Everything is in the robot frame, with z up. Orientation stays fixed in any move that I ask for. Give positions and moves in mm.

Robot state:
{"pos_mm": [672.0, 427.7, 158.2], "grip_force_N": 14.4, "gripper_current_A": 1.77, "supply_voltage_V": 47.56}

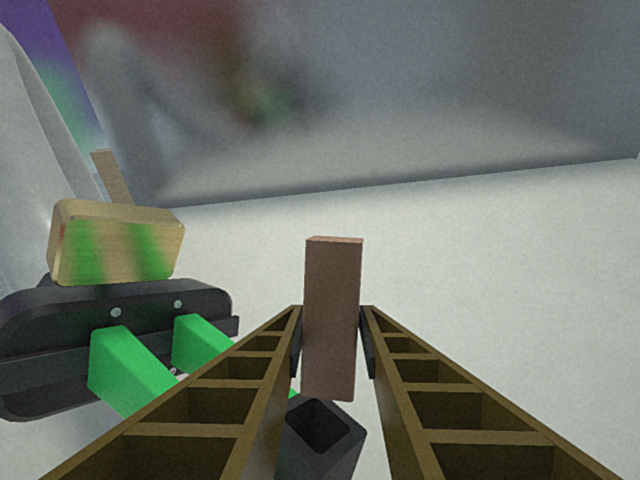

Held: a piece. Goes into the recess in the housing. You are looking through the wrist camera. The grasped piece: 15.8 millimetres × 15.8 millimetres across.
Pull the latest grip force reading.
14.4 N

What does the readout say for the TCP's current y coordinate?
427.7
